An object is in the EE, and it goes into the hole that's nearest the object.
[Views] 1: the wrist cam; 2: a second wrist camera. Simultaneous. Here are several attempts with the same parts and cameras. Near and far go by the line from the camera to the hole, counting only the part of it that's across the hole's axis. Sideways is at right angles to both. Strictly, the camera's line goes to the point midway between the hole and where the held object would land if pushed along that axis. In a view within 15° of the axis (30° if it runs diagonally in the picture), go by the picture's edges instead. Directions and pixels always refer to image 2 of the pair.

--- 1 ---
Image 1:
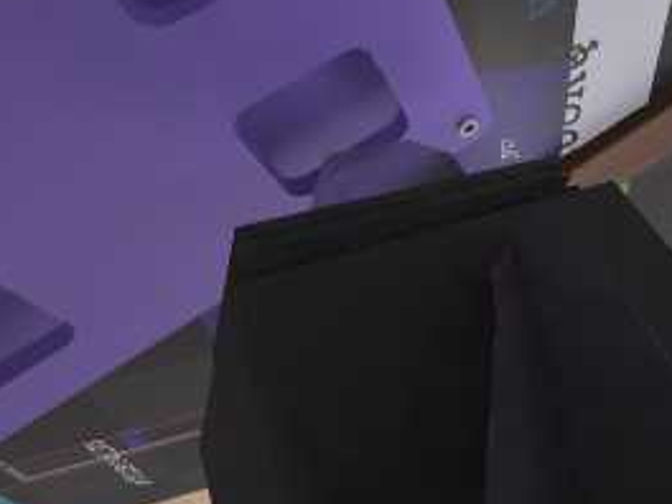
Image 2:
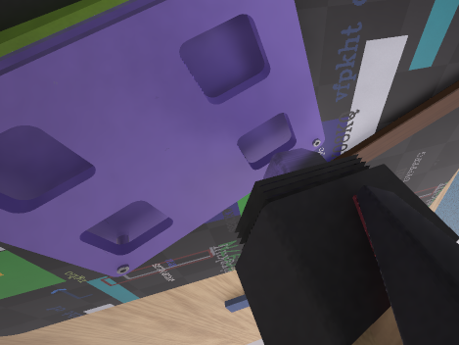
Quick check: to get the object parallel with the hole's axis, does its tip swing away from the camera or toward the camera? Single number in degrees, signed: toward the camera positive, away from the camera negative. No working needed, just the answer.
-7
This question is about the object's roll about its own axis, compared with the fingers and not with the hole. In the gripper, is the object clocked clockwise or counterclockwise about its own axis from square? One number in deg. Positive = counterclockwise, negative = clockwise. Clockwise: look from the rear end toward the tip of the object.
4
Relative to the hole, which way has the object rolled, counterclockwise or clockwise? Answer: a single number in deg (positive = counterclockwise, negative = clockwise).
-35

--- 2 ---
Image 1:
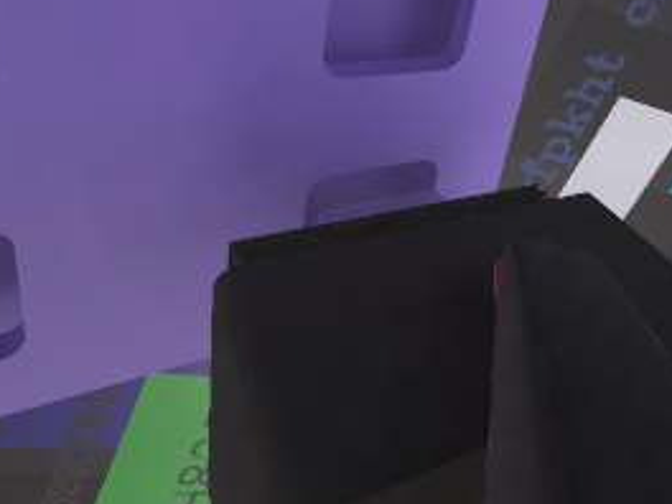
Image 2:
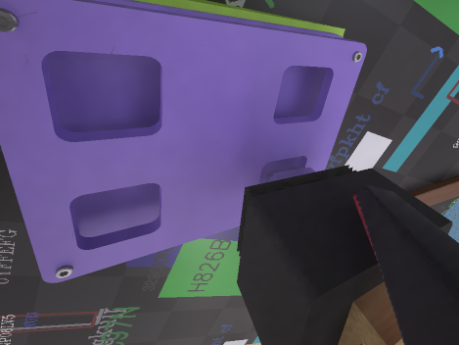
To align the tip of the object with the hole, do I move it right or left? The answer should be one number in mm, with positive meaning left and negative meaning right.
-1.6
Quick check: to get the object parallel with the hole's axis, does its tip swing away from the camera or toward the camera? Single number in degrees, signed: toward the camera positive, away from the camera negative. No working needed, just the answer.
6
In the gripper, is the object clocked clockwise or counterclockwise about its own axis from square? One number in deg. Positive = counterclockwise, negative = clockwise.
6
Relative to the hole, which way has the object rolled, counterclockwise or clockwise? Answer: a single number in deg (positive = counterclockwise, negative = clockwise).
0

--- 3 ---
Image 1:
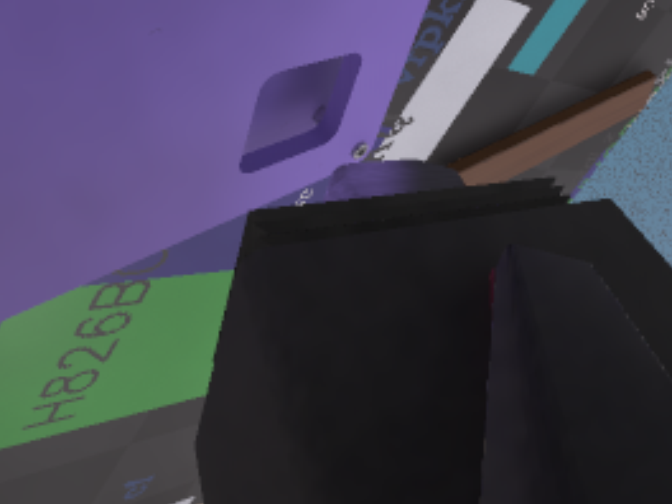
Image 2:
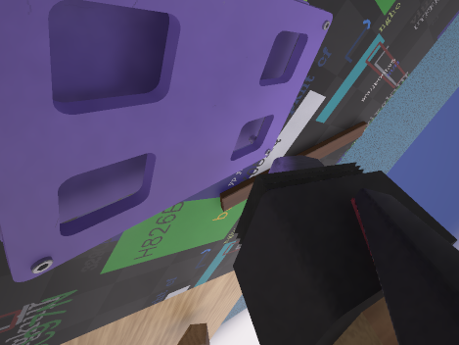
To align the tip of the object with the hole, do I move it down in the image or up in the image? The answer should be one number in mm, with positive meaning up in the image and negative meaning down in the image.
2.1
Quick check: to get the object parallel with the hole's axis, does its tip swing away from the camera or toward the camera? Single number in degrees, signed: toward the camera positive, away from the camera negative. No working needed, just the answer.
20
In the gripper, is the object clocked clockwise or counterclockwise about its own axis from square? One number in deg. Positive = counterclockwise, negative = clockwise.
0
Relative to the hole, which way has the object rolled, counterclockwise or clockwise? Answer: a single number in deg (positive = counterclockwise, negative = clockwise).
0

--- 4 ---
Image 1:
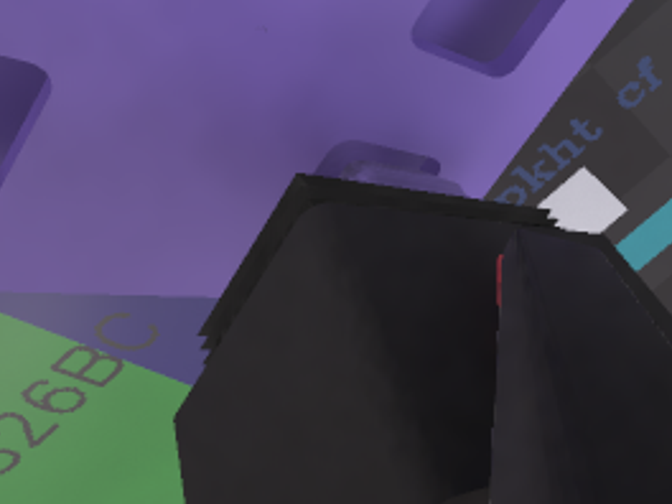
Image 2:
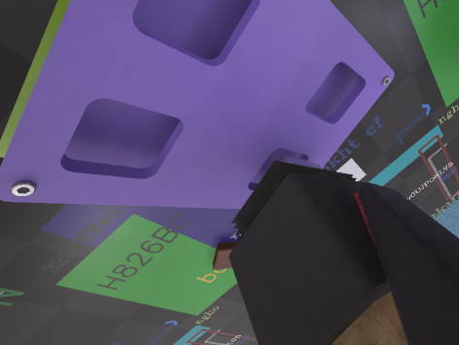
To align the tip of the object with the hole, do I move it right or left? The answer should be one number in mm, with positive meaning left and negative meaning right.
1.6
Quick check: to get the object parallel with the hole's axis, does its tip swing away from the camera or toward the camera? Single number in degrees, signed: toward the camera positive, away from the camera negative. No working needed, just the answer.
0
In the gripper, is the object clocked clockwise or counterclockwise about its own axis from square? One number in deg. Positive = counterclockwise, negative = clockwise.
-16
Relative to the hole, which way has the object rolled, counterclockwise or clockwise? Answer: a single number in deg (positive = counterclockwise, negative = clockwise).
2

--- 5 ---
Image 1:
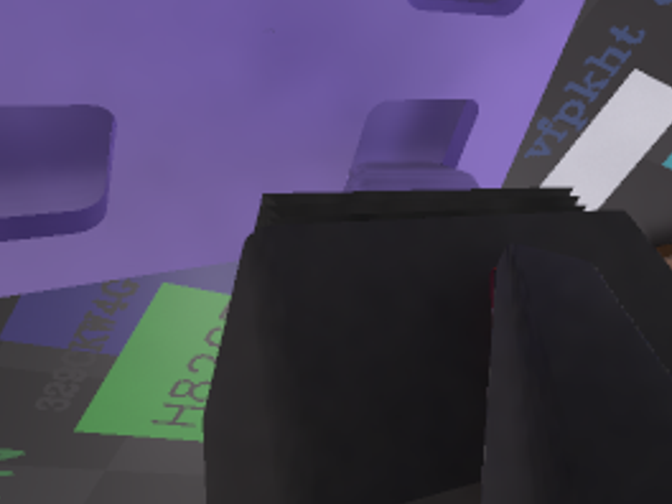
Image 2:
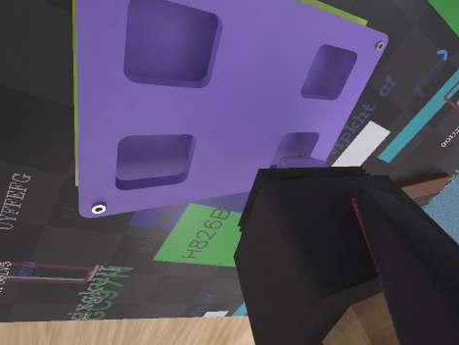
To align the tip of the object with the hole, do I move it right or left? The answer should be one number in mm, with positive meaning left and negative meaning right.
-7.1
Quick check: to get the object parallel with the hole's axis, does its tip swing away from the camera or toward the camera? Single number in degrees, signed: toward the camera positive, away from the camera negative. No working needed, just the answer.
5
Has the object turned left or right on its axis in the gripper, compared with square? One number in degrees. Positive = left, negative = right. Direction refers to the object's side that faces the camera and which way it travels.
0
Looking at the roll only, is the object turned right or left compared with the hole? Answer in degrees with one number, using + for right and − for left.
0

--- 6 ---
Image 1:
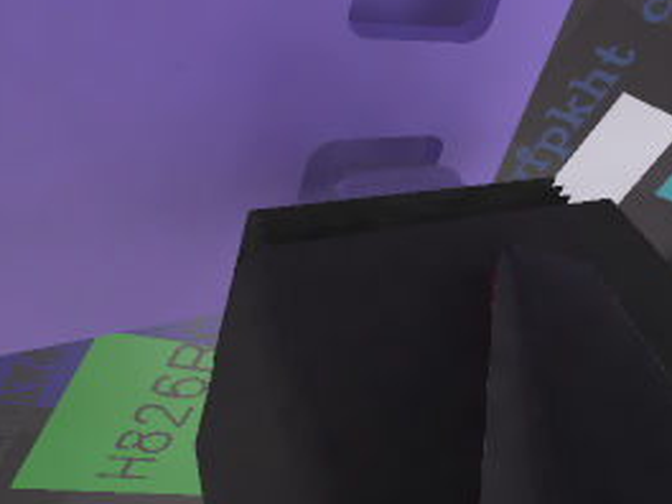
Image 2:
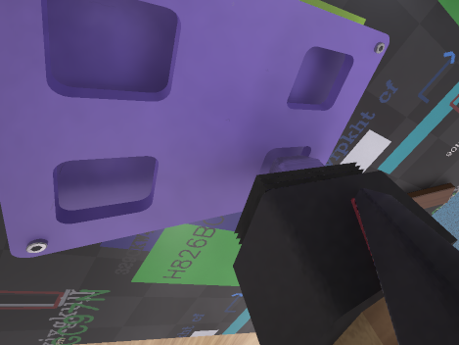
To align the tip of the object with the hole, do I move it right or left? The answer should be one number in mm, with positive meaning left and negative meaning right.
0.0
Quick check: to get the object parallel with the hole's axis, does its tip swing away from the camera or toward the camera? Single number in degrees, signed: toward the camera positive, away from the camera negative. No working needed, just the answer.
0
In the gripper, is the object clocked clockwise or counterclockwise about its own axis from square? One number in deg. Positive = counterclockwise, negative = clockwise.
0
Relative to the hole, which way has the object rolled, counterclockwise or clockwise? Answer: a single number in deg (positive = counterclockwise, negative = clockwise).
0
